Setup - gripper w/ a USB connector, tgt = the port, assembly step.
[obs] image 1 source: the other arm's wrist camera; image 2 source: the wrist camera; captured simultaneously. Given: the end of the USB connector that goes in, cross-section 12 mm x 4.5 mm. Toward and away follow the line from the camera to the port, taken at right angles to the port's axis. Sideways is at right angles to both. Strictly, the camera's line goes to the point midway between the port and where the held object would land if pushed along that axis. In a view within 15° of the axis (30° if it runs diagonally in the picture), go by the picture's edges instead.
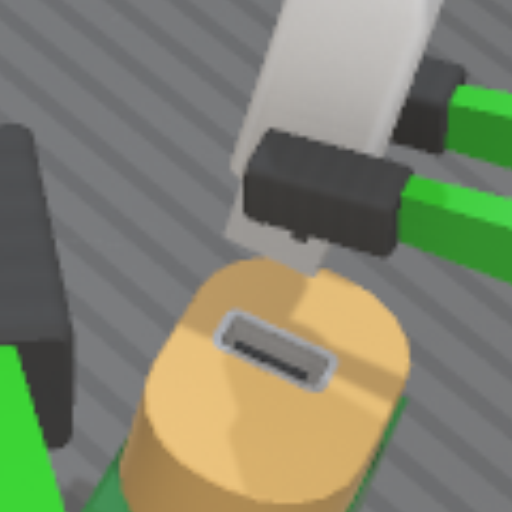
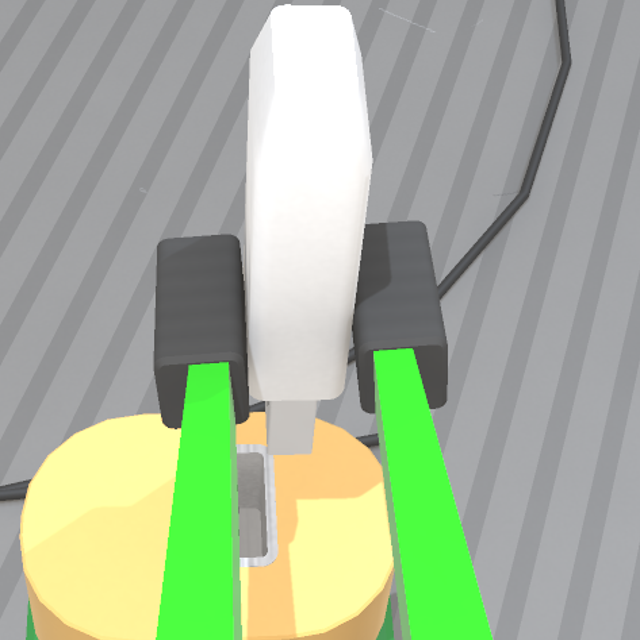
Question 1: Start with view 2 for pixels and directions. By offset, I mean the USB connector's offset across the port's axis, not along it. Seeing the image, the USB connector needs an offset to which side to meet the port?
The left
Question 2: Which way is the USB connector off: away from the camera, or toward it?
away
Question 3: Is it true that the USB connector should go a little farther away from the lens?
No
